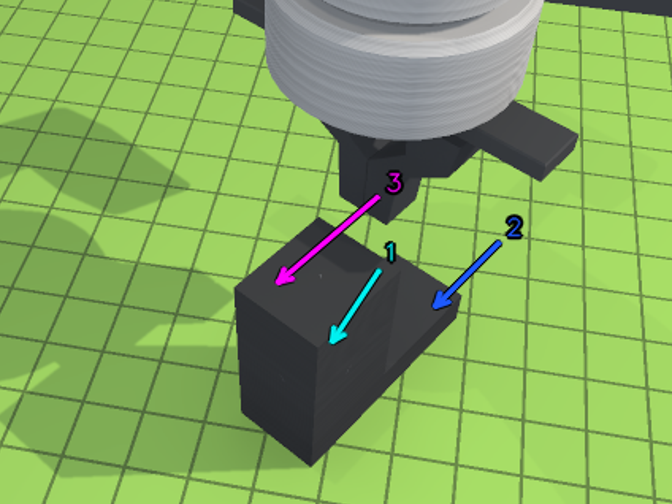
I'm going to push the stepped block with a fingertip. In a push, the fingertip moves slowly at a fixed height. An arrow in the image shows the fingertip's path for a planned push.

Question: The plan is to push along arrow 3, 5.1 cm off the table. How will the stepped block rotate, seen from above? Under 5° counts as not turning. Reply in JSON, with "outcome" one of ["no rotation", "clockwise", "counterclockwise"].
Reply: {"outcome": "counterclockwise"}
